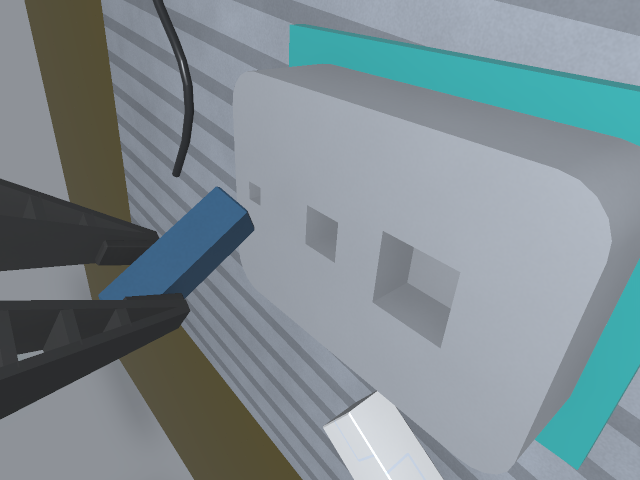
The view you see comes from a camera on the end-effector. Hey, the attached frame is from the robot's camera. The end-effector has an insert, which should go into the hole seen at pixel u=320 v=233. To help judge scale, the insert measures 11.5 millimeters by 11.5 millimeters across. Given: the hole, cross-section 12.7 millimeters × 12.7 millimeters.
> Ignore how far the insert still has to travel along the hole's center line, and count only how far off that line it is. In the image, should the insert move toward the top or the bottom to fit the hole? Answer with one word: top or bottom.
bottom

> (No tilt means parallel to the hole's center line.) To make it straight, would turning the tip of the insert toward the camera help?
No

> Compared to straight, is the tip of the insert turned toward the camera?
Yes

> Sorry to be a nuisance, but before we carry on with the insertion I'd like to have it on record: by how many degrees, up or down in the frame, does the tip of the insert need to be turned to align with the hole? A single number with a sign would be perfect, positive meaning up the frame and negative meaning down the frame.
-25°

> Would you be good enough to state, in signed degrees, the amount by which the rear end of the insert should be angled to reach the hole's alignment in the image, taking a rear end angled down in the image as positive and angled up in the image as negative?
-25°

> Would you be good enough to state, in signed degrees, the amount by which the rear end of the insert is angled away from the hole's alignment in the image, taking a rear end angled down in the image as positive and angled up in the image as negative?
+25°

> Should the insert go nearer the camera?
Yes
